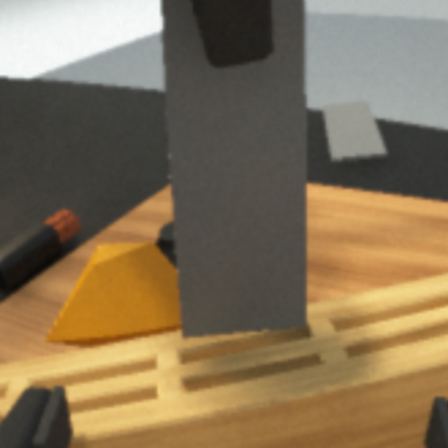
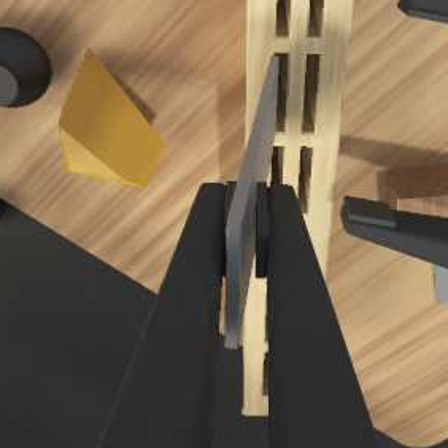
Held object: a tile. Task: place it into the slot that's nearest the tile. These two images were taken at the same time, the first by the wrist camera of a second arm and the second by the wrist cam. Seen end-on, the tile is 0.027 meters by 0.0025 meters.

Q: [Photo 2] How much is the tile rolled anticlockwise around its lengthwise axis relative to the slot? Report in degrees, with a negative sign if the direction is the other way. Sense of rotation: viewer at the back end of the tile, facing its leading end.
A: -1

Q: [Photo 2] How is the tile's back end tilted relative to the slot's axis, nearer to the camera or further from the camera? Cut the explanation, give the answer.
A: Nearer

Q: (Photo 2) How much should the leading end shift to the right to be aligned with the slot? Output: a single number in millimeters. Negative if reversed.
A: 2.2

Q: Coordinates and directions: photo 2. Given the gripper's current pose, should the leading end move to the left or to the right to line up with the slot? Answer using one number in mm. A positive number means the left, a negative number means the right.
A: -2.2

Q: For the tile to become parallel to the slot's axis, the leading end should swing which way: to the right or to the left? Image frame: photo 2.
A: Left

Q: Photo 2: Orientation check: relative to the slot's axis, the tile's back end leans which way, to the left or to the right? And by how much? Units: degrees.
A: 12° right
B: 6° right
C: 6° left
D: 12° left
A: C
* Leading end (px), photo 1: (244, 330)
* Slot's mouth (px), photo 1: (244, 343)
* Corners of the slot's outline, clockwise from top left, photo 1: (179, 351), (306, 325), (311, 335), (180, 362)
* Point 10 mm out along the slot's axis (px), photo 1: (238, 306)
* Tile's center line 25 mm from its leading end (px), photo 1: (240, 222)
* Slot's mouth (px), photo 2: (280, 95)
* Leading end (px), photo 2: (273, 96)
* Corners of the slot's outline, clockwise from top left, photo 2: (275, 54), (288, 54), (284, 133), (272, 133)
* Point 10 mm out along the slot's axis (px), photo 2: (281, 112)
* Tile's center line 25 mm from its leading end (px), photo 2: (265, 132)
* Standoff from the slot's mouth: 1.9 mm
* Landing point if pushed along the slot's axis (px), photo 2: (273, 93)
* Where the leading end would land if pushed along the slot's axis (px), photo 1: (245, 337)
